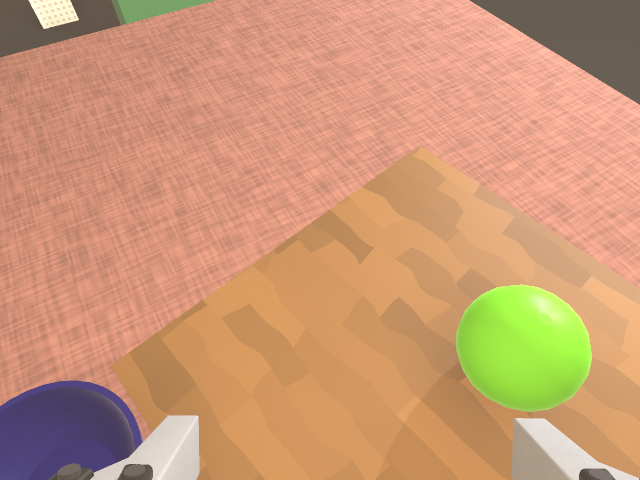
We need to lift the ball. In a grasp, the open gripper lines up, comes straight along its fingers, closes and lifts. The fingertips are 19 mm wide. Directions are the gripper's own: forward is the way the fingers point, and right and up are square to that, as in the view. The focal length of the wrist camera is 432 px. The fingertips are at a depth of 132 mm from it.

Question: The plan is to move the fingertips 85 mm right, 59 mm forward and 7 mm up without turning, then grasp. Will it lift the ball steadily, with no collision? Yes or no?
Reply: No

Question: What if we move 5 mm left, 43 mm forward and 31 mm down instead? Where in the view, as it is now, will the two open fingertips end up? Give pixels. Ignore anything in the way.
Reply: [218, 459] and [452, 462]

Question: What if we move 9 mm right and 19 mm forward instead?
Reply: [239, 416] and [514, 418]
